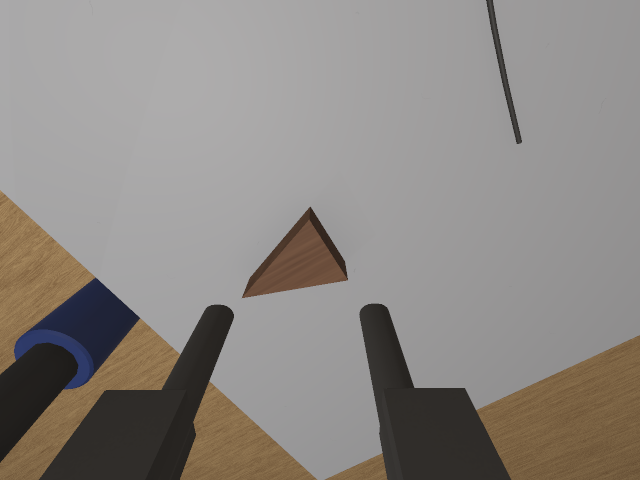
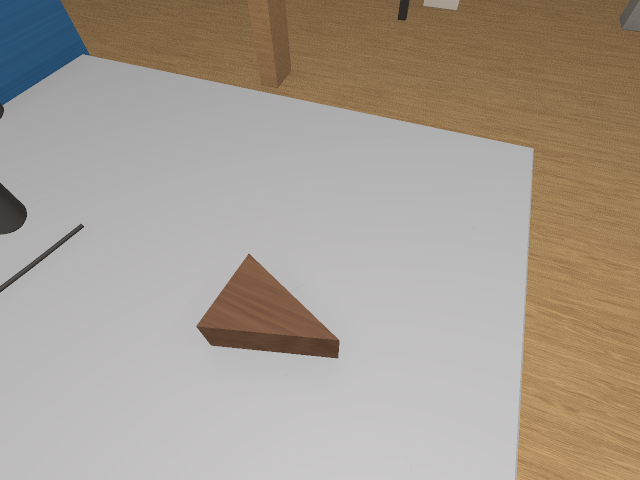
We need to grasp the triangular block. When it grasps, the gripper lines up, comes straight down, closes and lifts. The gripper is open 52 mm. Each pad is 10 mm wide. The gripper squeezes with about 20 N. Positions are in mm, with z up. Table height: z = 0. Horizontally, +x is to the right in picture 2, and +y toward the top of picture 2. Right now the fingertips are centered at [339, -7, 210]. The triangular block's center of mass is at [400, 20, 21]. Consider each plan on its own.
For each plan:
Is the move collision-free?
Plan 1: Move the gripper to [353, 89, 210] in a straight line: Yes.
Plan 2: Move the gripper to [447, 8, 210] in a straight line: Yes.
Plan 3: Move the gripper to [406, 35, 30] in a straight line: No.
